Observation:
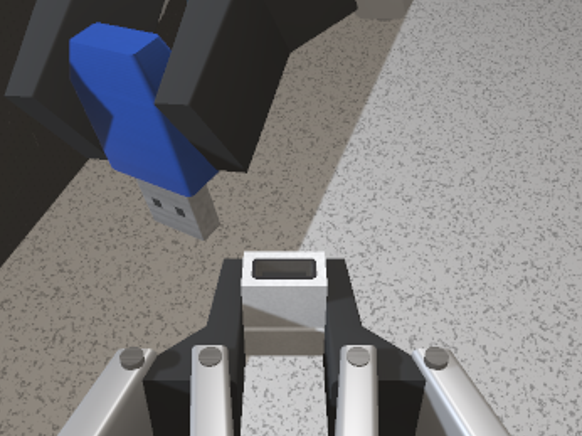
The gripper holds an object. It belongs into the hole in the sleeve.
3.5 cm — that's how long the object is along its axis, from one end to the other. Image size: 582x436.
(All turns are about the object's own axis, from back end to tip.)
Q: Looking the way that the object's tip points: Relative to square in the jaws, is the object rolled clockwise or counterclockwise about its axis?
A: Clockwise
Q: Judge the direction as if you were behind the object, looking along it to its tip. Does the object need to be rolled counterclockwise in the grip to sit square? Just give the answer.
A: Yes
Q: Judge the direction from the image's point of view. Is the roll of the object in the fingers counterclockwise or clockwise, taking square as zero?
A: Clockwise
